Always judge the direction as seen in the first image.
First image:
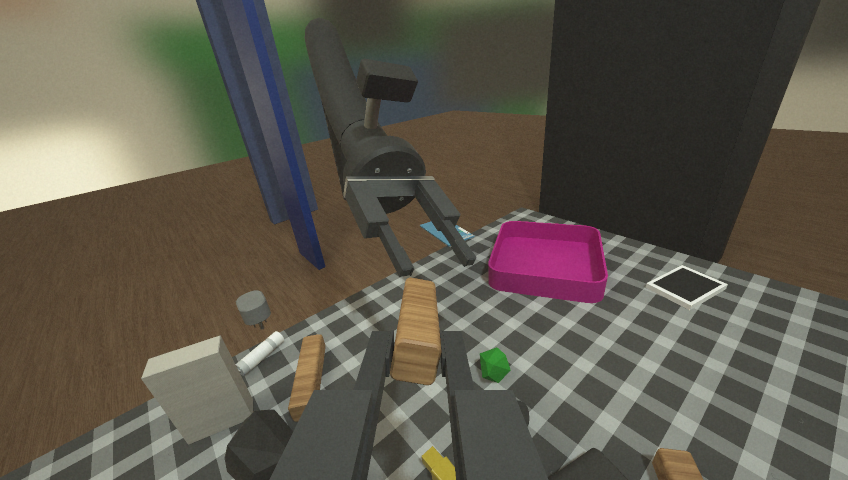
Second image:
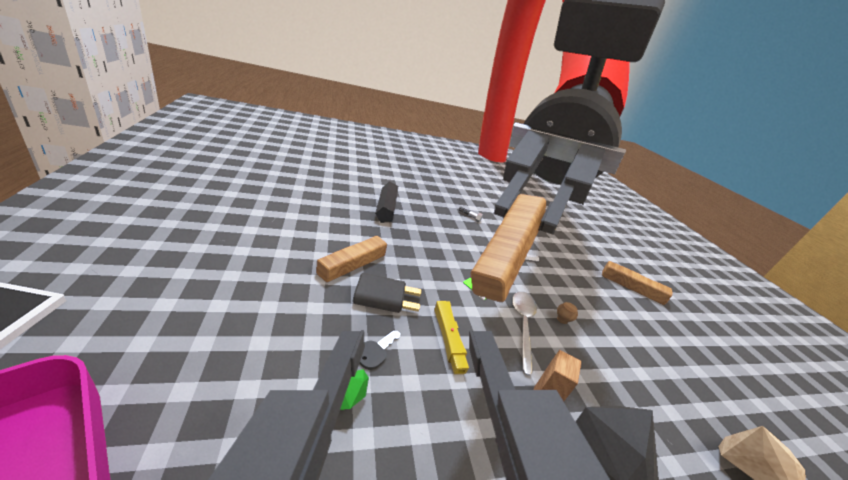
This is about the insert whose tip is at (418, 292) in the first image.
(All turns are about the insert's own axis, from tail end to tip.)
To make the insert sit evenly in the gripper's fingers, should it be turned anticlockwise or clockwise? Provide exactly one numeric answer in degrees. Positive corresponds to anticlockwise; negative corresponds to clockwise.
11
